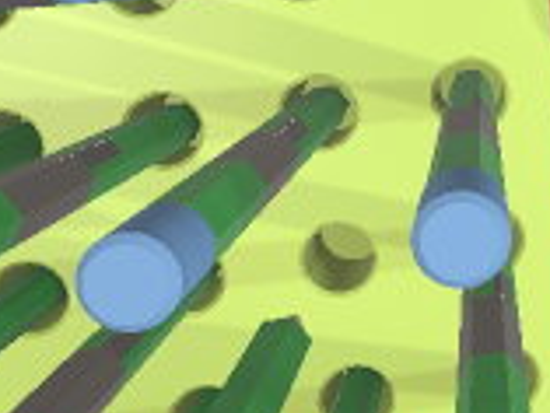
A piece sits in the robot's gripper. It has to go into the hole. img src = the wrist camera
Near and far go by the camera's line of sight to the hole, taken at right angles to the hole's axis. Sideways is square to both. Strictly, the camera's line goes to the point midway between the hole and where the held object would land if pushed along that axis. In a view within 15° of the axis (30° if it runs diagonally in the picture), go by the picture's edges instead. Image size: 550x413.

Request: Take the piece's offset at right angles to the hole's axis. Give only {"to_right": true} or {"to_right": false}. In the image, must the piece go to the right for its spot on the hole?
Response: {"to_right": true}
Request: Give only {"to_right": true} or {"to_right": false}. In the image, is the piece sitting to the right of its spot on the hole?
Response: {"to_right": false}
